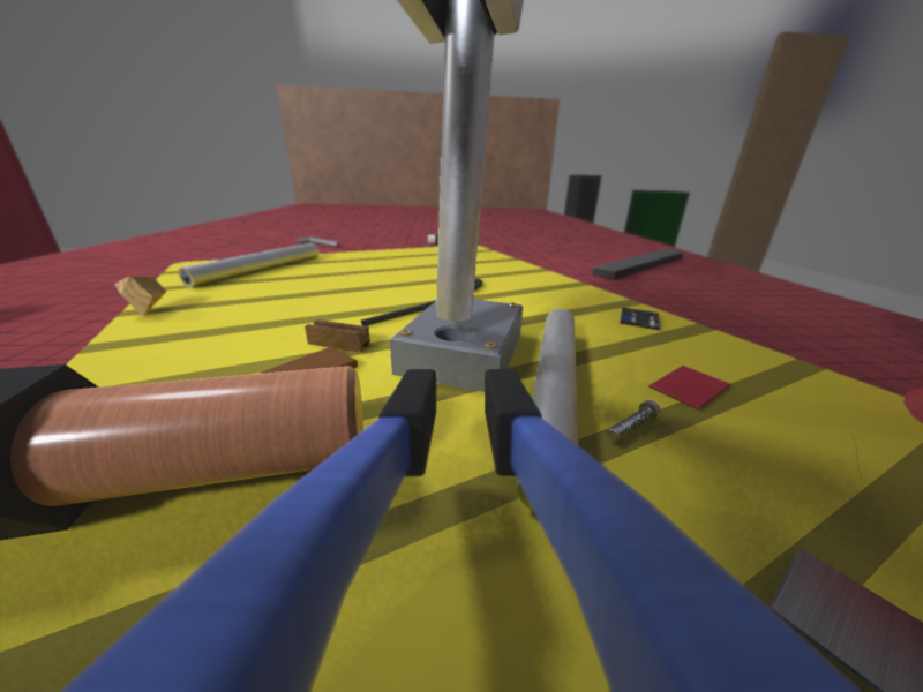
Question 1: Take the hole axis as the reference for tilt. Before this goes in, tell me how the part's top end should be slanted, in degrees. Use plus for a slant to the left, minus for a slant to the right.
+2.2°
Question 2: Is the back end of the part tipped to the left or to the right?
right
